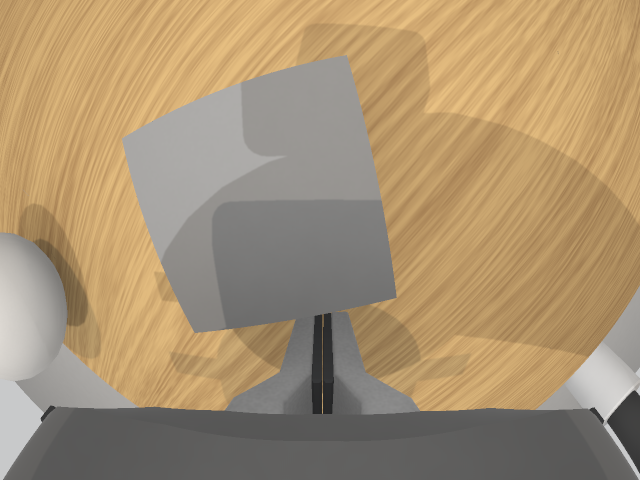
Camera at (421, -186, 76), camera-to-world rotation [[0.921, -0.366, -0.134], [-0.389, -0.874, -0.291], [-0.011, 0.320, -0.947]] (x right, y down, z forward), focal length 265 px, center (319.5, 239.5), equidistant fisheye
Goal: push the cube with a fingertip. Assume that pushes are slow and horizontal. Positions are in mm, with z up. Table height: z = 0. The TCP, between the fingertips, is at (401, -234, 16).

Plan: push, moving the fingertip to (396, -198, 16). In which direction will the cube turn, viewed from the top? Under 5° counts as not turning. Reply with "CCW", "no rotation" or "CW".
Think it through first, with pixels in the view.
The push goes from (322, 344) to (248, 244).
In the view, it goes mostly up.
The center of mass is at (273, 194).
The push's line passes left of the center of mass.
Pushing up, left of the center of mass, turns it clockwise.
Answer: CW
